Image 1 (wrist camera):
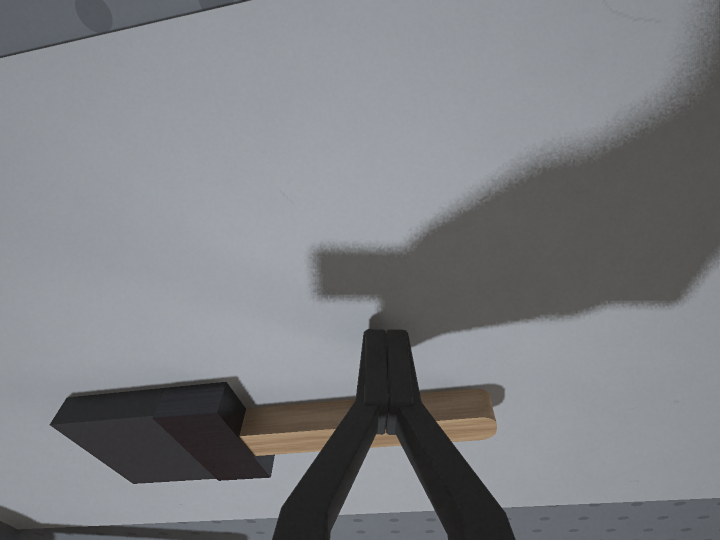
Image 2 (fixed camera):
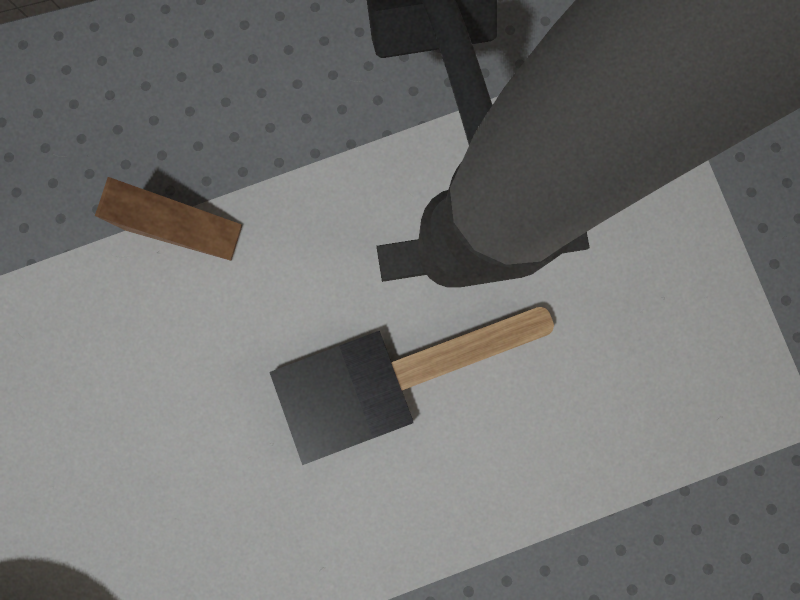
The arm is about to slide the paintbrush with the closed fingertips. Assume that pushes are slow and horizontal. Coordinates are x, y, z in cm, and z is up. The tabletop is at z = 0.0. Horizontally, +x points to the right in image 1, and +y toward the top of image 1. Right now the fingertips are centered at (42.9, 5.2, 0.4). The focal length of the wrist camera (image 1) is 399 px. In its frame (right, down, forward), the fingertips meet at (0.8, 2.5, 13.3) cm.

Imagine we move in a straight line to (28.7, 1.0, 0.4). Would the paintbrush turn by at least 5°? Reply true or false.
false

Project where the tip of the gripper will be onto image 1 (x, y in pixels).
(32, 405)
